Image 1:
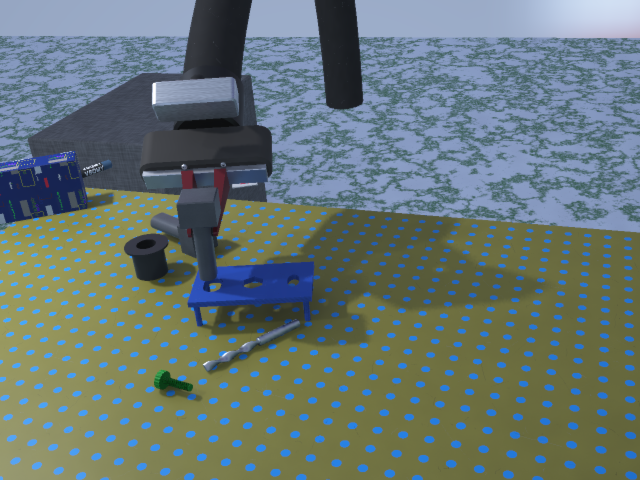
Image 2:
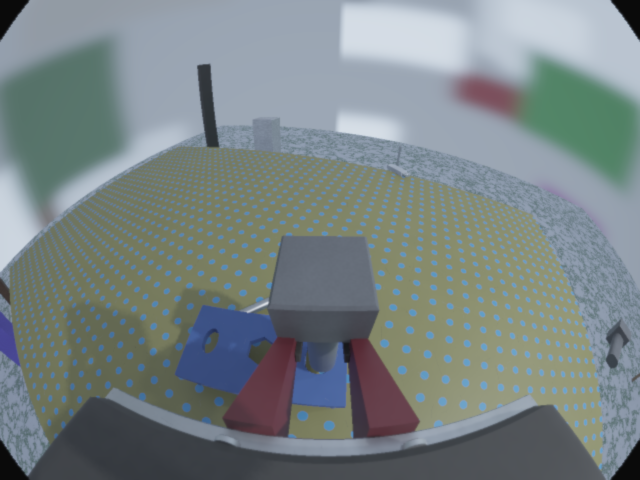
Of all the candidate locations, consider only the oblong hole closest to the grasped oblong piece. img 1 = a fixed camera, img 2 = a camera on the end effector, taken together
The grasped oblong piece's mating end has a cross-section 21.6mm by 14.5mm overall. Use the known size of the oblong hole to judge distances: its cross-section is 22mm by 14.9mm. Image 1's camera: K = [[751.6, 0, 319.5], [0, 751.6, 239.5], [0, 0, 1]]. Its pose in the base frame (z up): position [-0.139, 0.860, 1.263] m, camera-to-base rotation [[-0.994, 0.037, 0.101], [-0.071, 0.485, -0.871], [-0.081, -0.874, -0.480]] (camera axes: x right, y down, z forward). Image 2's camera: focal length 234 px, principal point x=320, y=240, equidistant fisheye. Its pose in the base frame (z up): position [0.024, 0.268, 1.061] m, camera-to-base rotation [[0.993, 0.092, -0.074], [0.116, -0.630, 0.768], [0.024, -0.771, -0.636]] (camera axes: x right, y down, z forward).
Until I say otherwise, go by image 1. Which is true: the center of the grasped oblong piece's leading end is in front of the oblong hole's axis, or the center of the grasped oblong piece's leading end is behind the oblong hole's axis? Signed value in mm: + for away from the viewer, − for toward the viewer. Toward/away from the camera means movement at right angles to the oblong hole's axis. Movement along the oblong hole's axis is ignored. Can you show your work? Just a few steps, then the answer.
Image 1: tip at x=208, y=274, oblong hole at x=212, y=284
Image 2: tip at x=322, y=354, oblong hole at x=318, y=357
Let g be the gap along the axis, d the offset away from image 1's camera, and s the offset to the right in image 1
s ≈ -1.8 mm
In image 1 it looks 8.9 mm out along the axis: 0.86 g + 0.51 d = 8.9
In image 2 it looks 1.5 mm out along the axis: 0.37 g - 0.91 d - 0.2 s = 1.5
Solving: g = 8.9 mm, d = 2.4 mm
So: +2.4
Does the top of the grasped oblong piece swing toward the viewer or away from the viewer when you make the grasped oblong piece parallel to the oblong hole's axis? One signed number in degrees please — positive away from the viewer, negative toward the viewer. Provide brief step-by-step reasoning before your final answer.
Tip at x=208, y=274
50 mm back along its center line: x=201, y=222
If it were straight, that would be at x=199, y=223
The difference has a component of 0.7 px away from the viewer
At about 0.53 px/mm, that's 0.7 / 0.53 = 1.3 mm
Its top leans asin(1.3 / 50) = 1° that way, so its tip points toward the viewer
So: -1
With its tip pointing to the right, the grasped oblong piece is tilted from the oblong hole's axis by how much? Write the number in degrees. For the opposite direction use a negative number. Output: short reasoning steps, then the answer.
Tip at x=208, y=274
50 mm back along its center line: x=201, y=222
If it were straight, that would be at x=199, y=223
The difference has a component of 2.0 px to the right
At about 1.22 px/mm, that's 2.0 / 1.22 = 1.6 mm
Its top leans asin(1.6 / 50) = 2° that way, so its tip points to the left
So: -2
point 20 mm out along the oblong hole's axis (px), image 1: x=209, y=264
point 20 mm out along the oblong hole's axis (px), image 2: x=318, y=343
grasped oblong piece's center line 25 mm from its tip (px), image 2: x=322, y=336
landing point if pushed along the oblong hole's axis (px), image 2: x=321, y=360
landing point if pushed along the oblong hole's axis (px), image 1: x=210, y=283
